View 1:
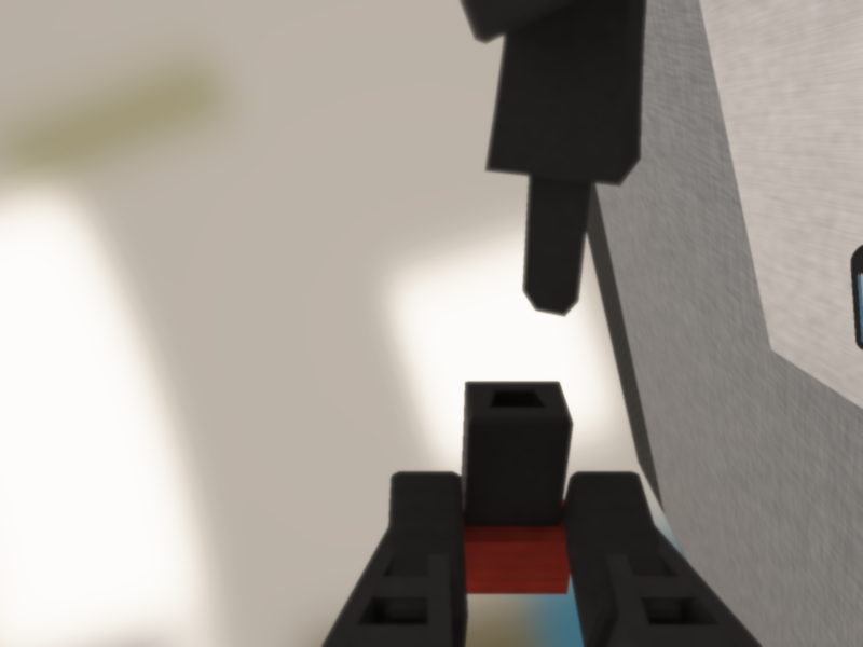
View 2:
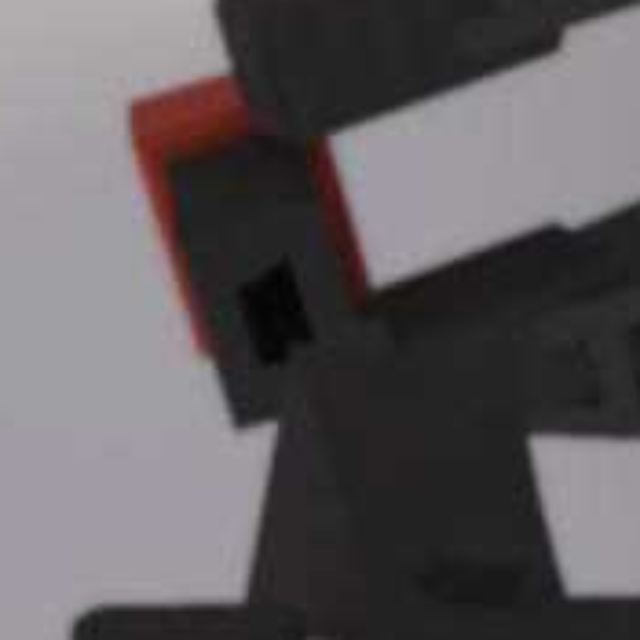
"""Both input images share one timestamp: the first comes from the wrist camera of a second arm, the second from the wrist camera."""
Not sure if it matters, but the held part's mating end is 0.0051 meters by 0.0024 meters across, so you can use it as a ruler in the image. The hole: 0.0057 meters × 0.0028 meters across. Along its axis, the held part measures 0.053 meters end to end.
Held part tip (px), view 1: (551, 311)
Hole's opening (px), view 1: (516, 398)
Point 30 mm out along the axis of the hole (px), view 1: (542, 92)
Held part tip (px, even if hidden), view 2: (340, 352)
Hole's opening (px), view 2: (277, 320)
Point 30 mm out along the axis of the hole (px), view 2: (345, 616)
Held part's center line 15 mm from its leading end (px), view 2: (383, 507)
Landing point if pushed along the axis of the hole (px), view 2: (314, 266)
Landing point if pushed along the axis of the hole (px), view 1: (541, 412)
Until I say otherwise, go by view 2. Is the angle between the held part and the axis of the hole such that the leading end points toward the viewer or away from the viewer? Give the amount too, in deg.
1° toward
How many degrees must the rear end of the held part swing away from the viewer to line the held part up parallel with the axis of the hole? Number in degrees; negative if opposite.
-1
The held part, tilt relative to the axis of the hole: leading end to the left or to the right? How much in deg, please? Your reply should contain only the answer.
0°
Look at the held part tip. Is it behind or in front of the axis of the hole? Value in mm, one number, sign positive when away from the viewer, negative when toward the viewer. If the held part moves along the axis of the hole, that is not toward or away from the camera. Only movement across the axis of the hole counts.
-2.2
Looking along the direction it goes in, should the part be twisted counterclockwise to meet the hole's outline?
Yes.
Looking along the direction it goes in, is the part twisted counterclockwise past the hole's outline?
No.
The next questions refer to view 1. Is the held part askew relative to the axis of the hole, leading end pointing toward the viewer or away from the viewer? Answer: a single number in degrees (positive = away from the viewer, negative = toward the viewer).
0
